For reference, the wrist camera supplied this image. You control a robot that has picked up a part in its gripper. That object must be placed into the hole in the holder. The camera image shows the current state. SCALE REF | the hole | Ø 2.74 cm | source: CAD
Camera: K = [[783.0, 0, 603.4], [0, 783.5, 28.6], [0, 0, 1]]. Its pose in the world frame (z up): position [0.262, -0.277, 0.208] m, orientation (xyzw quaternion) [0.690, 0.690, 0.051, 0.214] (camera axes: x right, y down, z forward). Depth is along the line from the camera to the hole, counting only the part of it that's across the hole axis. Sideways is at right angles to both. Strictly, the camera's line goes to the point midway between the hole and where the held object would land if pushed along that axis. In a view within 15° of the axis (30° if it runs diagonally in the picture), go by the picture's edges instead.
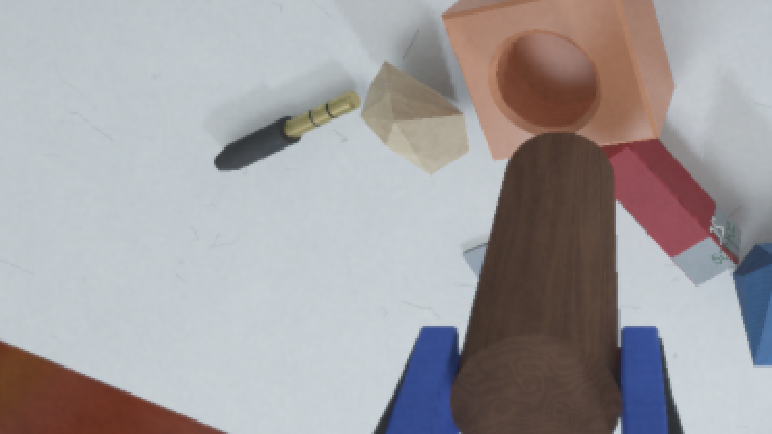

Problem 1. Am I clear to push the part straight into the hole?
Not yet. Tilt the part's rear end 10 degrees to the left and 9 degrees away from the viewer, pivoting on its tip. Shift the part 16.0 mm to the left and 9.8 mm toward the viewer. Then guide it straight in.
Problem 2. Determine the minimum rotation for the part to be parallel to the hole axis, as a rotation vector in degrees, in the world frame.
[13, 3, 0]
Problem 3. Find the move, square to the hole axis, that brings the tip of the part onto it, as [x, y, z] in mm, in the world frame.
[-16.5, -8.8, 0.0]
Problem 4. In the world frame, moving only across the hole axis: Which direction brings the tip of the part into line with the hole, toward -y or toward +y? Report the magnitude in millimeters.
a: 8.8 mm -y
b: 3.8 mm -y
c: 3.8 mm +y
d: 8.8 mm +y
a
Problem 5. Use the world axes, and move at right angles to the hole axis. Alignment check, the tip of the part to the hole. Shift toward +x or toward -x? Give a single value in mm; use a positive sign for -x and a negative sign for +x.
16.5
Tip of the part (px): x=559, y=181
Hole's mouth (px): x=543, y=84
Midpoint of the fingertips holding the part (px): x=540, y=369
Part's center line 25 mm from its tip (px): x=553, y=240
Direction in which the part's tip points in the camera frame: [0.00, -0.32, 0.95]
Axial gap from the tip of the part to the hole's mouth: 19.1 mm
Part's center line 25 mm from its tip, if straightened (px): x=527, y=244
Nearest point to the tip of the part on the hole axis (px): x=520, y=119
